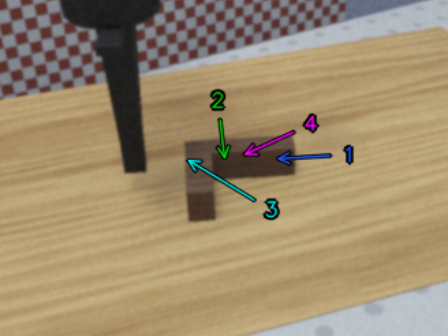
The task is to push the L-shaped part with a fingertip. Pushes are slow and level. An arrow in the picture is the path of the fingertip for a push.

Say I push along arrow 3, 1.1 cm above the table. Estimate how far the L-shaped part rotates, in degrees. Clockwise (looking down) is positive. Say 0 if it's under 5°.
35
